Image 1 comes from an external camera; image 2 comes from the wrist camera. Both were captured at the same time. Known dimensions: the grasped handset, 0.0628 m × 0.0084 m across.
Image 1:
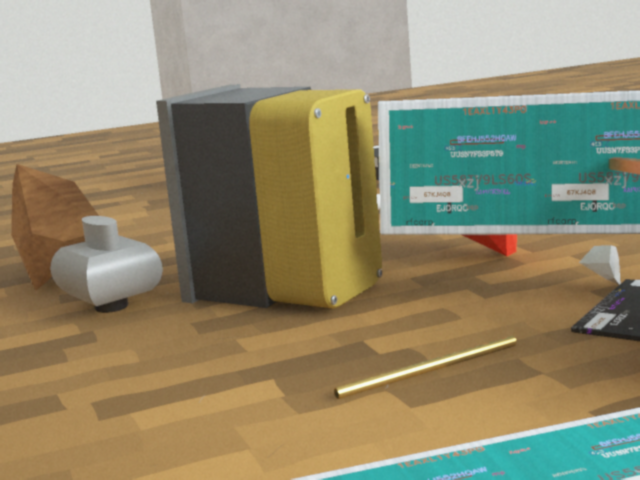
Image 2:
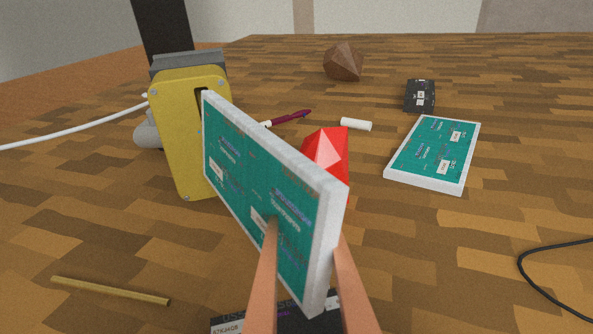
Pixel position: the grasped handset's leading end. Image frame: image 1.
(381, 168)
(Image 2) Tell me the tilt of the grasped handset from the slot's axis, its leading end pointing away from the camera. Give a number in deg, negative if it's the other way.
+2
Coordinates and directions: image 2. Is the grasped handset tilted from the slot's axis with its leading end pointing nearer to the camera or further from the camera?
Further
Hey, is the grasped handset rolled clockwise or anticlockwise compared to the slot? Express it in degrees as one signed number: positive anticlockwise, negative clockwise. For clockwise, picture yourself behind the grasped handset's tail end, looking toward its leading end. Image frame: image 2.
-11
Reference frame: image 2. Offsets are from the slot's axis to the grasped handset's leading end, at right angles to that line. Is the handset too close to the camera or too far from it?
Too close
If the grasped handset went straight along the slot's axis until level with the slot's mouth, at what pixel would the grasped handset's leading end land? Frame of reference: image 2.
(207, 126)
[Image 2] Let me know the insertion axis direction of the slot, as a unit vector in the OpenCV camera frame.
[-0.27, -0.49, 0.83]
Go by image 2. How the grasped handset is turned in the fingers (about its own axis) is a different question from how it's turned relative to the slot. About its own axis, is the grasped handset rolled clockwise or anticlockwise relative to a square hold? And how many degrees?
Clockwise, 11°
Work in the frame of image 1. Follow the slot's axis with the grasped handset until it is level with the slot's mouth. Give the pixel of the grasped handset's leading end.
(354, 167)
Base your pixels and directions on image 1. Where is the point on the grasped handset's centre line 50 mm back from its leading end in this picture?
(487, 166)
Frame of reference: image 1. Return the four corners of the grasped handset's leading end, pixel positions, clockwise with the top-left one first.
(378, 101), (381, 102), (384, 233), (380, 235)
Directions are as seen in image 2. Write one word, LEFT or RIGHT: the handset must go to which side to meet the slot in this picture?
RIGHT
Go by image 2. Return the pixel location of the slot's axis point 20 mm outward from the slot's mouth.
(211, 141)
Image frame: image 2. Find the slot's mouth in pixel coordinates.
(210, 130)
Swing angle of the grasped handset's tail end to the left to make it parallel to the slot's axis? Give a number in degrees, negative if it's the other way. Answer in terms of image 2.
+17
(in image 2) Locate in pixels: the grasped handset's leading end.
(208, 135)
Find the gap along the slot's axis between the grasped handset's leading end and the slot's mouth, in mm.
15 mm
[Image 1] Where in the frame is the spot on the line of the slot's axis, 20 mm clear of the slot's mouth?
(392, 174)
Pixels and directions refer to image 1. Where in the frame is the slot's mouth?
(355, 173)
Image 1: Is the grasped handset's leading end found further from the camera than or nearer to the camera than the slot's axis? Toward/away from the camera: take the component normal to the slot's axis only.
Nearer
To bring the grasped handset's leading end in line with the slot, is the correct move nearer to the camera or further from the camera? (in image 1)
Further
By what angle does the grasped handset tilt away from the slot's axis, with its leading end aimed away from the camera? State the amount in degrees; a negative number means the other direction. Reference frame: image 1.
-17
